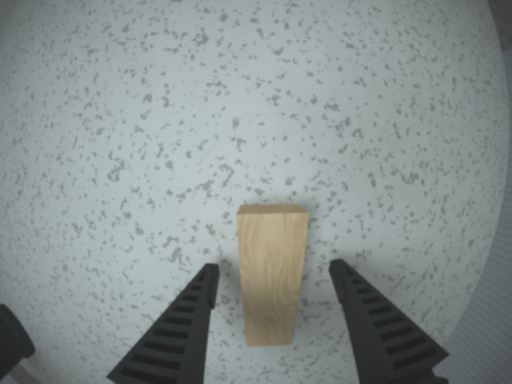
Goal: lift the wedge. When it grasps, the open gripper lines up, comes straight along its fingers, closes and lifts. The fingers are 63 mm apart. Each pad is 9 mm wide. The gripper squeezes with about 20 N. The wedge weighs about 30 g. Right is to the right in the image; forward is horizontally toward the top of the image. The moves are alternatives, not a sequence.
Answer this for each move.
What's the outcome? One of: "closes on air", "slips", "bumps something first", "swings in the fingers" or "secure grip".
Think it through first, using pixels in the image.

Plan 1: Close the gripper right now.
Open fingertips: [219, 268] and [329, 264]
Their height above the table: 9 mm
Way in: clear.
The fingers overlap it by 9 mm from their tips.
Width at the pads: 32 mm
Once gripped, the pads press on it head-on.
Weight: about 30 g
Center of mass: [270, 272]
The pads can hold that.
Answer: secure grip

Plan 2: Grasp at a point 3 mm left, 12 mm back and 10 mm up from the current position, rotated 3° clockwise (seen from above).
Open fingertips: [212, 293] and [326, 294]
Their height above the table: 19 mm
Way in: clear.
Between the pads: nothing. They close 3 mm short of it.
Answer: closes on air

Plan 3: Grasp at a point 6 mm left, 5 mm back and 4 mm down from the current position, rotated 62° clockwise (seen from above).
Open fingertips: [236, 227] and [287, 309]
Their height above the table: 6 mm
Way in: a finger hits the wedge at [280, 317].
Answer: bumps something first

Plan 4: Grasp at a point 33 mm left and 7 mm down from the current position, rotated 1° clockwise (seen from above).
Open fingertips: [169, 259] and [272, 263]
Their height above the table: 2 mm
Way in: a finger hits the wedge at [274, 289].
Answer: bumps something first

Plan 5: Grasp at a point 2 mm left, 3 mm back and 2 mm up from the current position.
Open fingertips: [215, 273] and [326, 270]
Their height above the table: 11 mm
Way in: clear.
The fingers overlap it by 7 mm from their tips.
Width at the pads: 32 mm
Once gripped, the pads press on it head-on.
Weight: about 30 g
Center of mass: [270, 272]
The pads can hold that.
Answer: secure grip

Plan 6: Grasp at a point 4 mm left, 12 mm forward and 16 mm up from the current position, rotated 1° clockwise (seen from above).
Open fingertips: [204, 258] and [332, 258]
Their height above the table: 25 mm
Way in: clear.
Between the pads: nothing. They close 4 mm short of it.
Answer: closes on air
